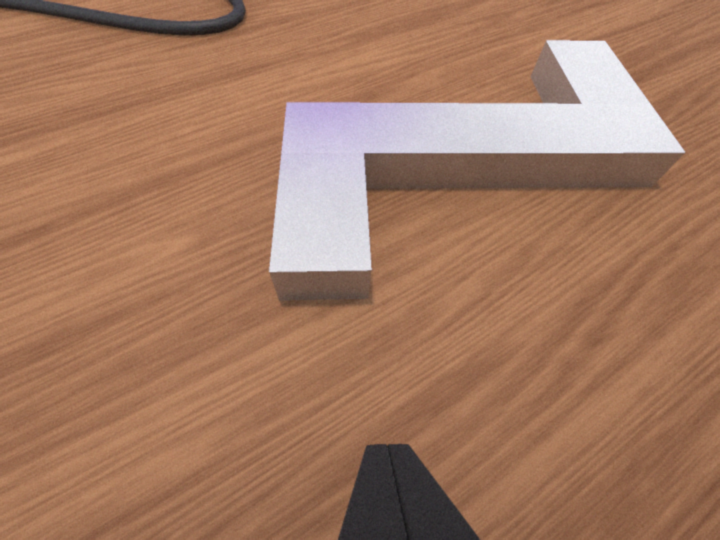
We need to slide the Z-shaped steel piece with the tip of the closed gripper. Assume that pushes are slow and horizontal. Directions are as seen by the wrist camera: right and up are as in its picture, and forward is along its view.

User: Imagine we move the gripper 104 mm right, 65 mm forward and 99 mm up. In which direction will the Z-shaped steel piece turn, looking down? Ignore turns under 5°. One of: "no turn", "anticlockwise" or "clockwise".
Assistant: anticlockwise

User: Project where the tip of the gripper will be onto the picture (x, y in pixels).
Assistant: (624, 137)
